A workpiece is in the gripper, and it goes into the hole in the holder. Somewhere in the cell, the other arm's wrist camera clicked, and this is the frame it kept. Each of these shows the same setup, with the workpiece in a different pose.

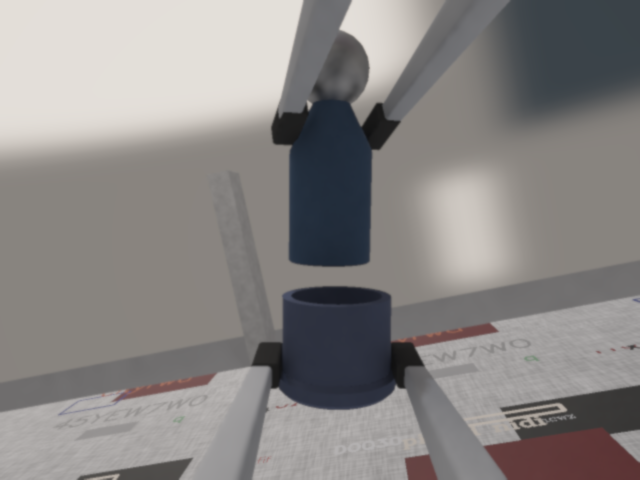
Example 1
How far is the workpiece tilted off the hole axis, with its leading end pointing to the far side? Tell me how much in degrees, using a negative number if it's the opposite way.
1

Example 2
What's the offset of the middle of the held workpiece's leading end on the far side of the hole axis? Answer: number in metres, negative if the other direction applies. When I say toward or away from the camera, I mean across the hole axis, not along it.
0.0151

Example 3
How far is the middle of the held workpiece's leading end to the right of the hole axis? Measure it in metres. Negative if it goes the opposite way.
-0.0022

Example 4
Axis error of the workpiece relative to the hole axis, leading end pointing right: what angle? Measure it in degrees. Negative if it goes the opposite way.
-1

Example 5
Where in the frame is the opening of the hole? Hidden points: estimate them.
(336, 295)

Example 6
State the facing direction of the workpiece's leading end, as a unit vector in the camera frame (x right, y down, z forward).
[-0.01, 1.00, 0.09]

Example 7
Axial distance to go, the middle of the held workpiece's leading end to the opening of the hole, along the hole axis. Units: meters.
0.0082 m

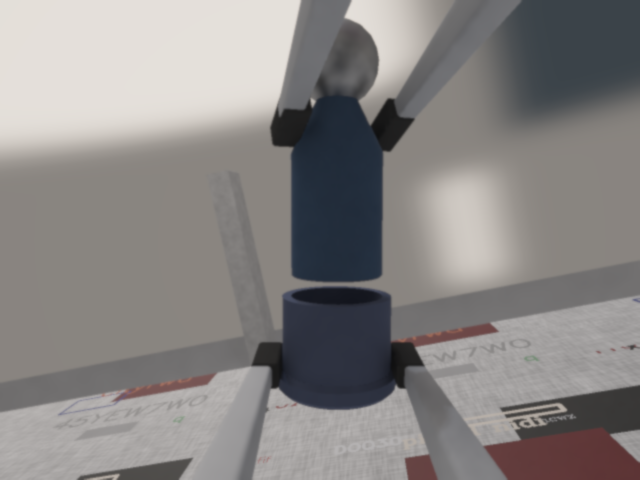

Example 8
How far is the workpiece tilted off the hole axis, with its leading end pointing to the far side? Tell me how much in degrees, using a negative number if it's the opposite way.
0

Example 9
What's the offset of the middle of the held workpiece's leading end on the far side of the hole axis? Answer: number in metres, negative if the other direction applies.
0.0000

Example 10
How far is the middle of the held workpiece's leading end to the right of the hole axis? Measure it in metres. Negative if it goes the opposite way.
0.0000

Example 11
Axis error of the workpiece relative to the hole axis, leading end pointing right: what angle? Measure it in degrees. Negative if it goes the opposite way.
0

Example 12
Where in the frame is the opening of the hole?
(336, 295)

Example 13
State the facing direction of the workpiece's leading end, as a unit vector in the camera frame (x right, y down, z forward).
[0.00, 1.00, 0.07]

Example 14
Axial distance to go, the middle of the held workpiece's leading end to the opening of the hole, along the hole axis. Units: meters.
0.0058 m

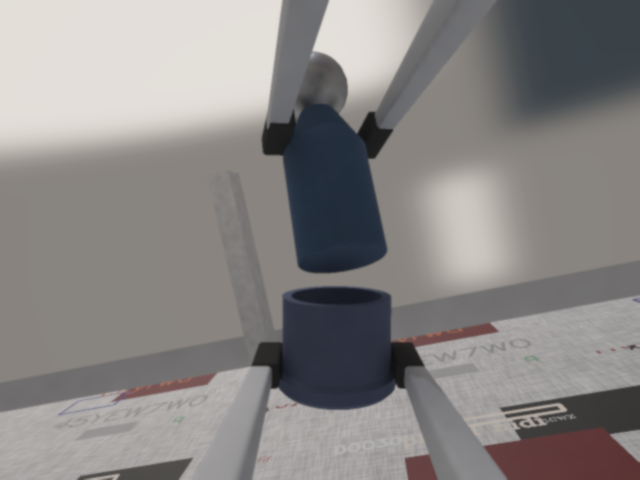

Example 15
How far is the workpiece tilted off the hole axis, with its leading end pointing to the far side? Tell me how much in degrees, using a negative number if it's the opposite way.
-23

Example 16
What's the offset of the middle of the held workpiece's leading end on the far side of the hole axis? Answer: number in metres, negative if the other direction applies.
-0.0007

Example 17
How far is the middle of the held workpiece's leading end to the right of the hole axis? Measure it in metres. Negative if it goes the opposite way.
0.0018

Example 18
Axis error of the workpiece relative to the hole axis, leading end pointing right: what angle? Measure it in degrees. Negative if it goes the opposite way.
10

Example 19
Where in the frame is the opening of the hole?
(336, 295)

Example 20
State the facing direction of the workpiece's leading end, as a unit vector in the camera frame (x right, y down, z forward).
[0.15, 0.93, -0.33]

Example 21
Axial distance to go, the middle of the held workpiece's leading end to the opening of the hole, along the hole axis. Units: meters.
0.0103 m

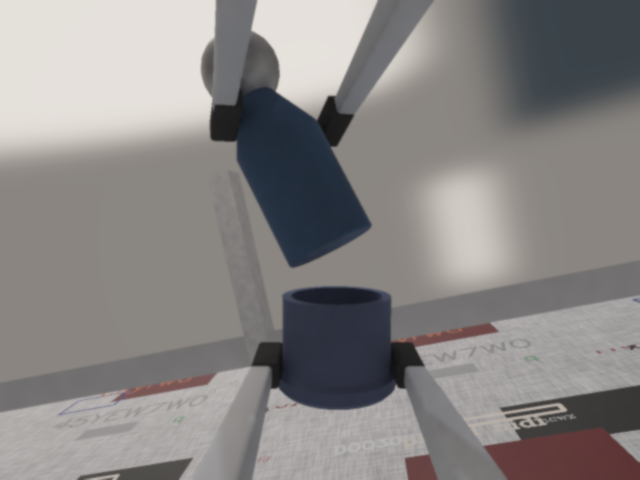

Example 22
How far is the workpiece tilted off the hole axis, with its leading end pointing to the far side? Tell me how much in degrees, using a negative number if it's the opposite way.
-11

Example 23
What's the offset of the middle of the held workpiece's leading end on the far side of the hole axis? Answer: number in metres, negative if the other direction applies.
-0.0022

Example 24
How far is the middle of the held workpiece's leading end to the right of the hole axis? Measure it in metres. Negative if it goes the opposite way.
-0.0015

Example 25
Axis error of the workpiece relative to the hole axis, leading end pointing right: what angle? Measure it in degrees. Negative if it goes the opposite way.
27

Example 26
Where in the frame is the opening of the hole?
(336, 295)

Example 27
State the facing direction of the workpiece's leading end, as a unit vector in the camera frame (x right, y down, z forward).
[0.45, 0.88, -0.12]

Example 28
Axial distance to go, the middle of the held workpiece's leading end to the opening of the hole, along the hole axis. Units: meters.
0.0141 m

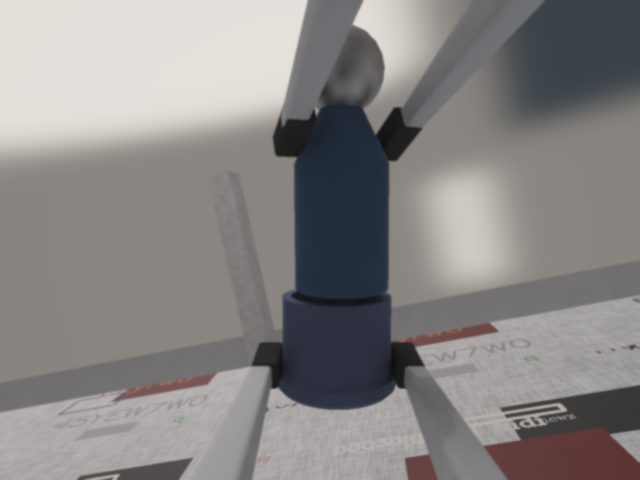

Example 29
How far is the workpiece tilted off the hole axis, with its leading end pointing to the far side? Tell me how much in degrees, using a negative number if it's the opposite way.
1

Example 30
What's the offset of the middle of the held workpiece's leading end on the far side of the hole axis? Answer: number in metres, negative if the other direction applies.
-0.0037

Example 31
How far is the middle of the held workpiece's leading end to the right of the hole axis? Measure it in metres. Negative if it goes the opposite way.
0.0015

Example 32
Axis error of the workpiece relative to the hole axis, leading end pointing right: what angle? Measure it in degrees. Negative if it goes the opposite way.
0

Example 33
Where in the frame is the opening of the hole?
(336, 295)

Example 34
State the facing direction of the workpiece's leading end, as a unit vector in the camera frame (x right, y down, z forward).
[0.01, 1.00, 0.08]

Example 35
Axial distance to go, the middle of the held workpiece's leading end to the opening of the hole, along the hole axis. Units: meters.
0.0024 m

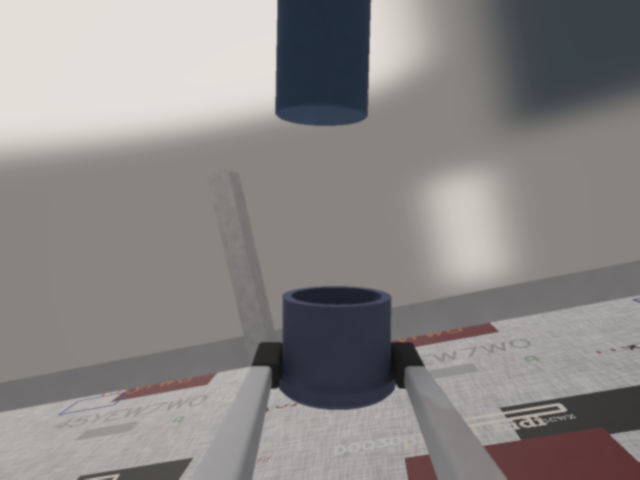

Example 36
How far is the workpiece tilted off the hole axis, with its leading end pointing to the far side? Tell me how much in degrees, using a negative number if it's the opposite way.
-1

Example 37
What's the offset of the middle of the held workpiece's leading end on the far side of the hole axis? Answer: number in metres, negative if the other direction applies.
-0.0002

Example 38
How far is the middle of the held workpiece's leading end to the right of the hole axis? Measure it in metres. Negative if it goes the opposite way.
-0.0044

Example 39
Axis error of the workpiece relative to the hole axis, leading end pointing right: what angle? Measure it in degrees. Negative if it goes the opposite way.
-1

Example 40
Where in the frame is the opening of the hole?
(336, 295)

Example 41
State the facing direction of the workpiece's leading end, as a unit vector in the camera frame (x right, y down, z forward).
[-0.02, 1.00, 0.05]

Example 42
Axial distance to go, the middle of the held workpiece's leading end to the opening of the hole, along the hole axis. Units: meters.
0.0512 m
